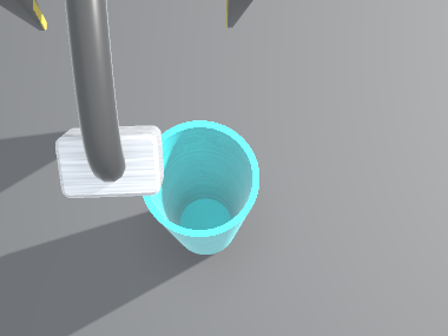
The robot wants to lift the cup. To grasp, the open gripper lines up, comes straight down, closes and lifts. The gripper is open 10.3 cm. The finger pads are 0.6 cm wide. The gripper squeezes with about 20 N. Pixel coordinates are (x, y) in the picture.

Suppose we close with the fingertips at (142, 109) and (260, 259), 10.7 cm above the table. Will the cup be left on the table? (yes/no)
no
